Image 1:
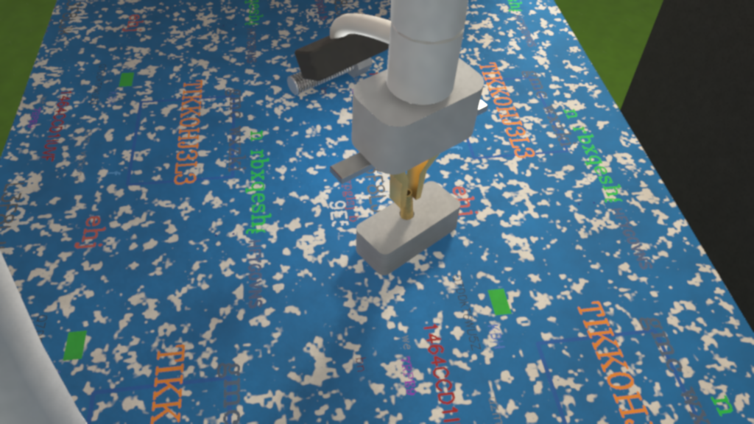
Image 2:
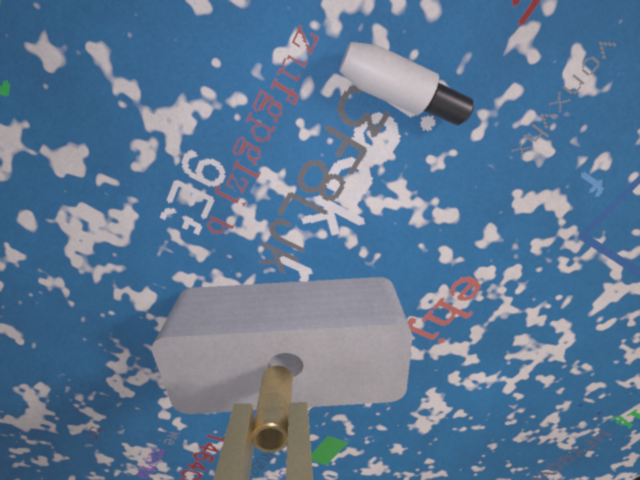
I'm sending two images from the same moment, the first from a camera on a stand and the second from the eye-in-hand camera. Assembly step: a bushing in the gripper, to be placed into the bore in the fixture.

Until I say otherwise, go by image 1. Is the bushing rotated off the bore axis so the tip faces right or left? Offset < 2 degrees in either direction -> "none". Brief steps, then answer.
Tip at [406, 215]
10 mm back along its center line: [406, 206]
If it were straight, that would be at [407, 207]
The difference has a component of 1.4 px left
At about 1.27 px/mm, that's 1.4 / 1.27 = 1.1 mm
Its tail end leans asin(1.1 / 10) = 6° that way, so its tip points right
Answer: Right
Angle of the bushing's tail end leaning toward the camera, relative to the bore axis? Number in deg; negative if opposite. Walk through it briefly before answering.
Tip at [406, 215]
10 mm back along its center line: [406, 206]
If it were straight, that would be at [407, 207]
The difference has a component of 1.0 px away from the camera
At about 0.94 px/mm, that's 1.0 / 0.94 = 1.1 mm
Its tail end leans asin(1.1 / 10) = 6° that way, so its tip points toward the camera
Answer: -6
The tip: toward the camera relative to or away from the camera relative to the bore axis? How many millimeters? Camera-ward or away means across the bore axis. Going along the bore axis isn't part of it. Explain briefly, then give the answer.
Image 1: tip at [406, 215], bore at [406, 213]
Image 2: tip at [277, 378], bore at [285, 365]
Let g be the gap along the axis, d the offset away from image 1's camera, and s the offset to the right in image 1
s ≈ 0.1 mm
In image 1 it looks -1.5 mm out along the axis: 0.67 g + 0.75 d = -1.5
In image 2 it looks 4.0 mm out along the axis: 0.74 g - 0.53 d + 0.41 s = 4.0
Solving: g = 2.4 mm, d = -4.1 mm
Answer: Toward, 4.1 mm
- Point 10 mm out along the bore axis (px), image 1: [407, 205]
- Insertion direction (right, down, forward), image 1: [-0.03, 0.67, 0.75]
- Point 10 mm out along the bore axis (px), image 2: [284, 390]
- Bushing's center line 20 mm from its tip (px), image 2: [271, 427]
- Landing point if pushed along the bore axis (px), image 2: [278, 372]
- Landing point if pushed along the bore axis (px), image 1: [406, 217]
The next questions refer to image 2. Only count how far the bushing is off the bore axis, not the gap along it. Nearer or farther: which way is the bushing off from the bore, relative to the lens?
Farther
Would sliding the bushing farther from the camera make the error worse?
Yes
